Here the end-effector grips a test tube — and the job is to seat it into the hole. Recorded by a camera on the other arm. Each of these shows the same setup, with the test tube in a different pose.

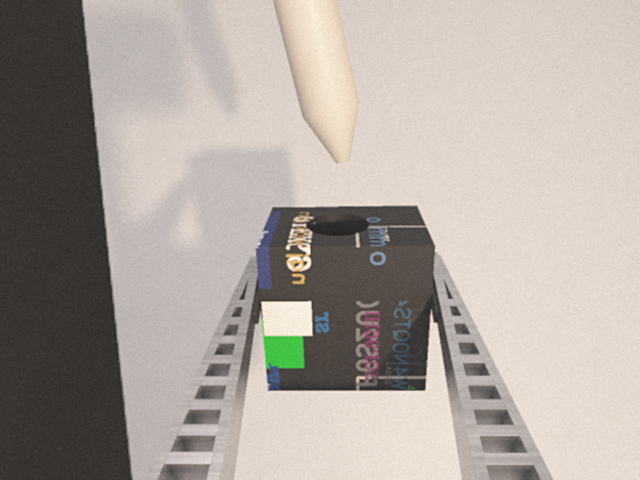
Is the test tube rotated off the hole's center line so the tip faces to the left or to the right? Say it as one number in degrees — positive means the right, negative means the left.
13
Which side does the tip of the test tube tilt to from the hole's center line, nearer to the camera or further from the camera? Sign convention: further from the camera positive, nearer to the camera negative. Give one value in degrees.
-4
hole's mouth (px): (337, 224)
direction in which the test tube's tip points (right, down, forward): [0.24, 0.93, 0.29]

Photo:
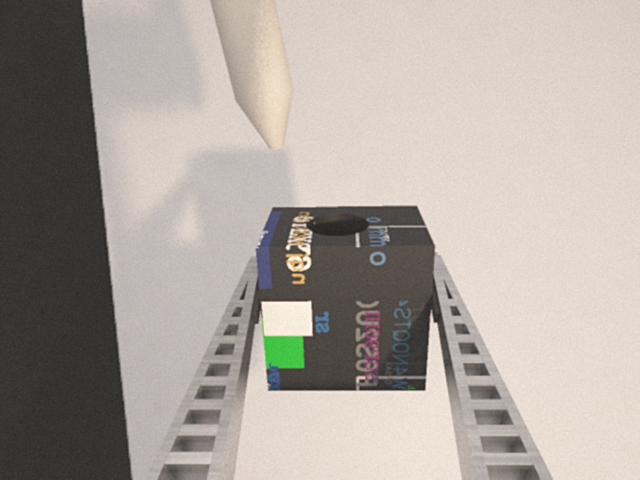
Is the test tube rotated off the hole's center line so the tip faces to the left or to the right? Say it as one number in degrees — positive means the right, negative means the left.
10
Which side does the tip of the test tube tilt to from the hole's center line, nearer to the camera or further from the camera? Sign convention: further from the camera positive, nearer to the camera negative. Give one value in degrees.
-3
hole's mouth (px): (337, 224)
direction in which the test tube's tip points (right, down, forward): [0.19, 0.92, 0.33]

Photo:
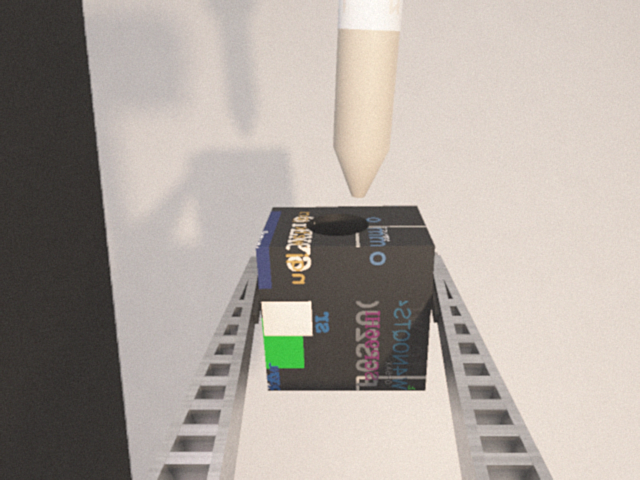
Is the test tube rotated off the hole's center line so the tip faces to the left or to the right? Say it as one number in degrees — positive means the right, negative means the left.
-3
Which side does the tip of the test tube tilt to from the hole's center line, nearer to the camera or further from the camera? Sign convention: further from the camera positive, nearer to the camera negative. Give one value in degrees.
1
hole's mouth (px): (337, 224)
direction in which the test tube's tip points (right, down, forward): [-0.04, 0.92, 0.40]

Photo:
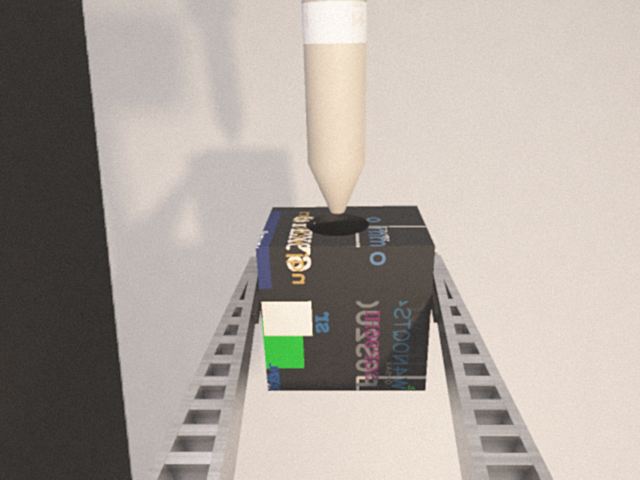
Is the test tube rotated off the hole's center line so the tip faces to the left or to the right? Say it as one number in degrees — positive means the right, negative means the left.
0
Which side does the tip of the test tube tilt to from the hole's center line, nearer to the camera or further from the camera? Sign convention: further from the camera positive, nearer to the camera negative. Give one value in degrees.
0
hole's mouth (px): (337, 224)
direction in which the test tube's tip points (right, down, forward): [0.02, 0.93, 0.38]

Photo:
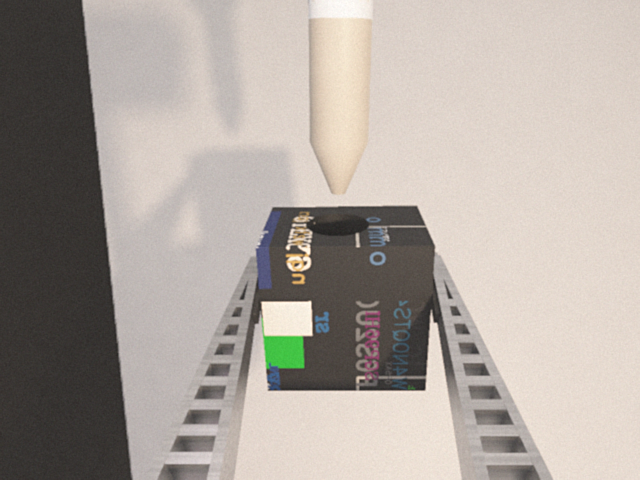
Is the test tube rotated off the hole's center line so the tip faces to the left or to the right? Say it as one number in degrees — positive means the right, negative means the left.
-1
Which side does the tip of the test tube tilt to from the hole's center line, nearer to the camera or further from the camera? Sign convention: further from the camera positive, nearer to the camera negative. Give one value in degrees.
-2
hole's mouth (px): (337, 224)
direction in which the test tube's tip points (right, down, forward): [-0.01, 0.94, 0.35]
